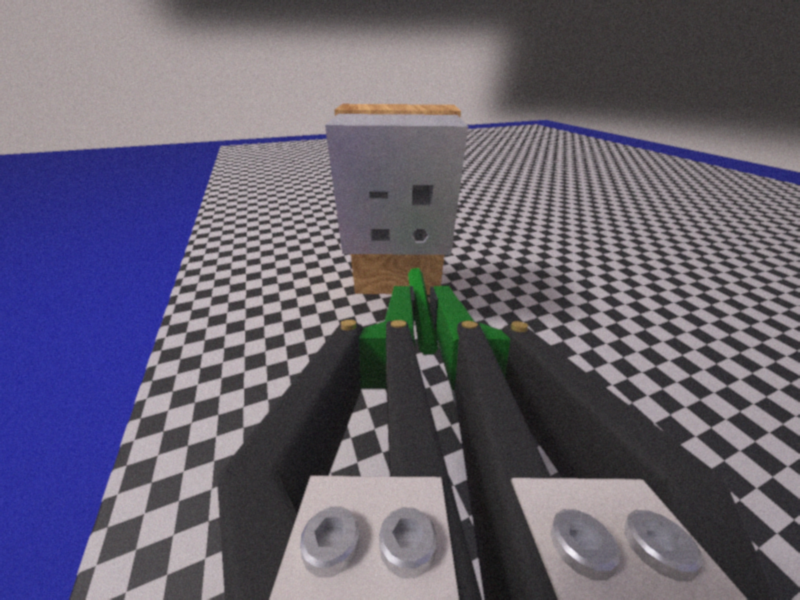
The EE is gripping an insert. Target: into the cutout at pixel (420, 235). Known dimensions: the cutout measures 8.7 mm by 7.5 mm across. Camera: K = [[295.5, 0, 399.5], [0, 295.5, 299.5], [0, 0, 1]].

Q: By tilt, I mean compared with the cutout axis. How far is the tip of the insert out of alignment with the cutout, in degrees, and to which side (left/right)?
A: 4 degrees, left

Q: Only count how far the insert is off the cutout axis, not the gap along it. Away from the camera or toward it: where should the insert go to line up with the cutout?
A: Toward it

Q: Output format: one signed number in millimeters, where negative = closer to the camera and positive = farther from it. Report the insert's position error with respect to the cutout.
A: 16

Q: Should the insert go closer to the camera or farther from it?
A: Closer

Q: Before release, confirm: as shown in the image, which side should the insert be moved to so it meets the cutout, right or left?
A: Right

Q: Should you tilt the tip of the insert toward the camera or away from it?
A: toward

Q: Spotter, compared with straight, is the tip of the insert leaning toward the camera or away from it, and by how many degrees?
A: Away from the camera, 2°
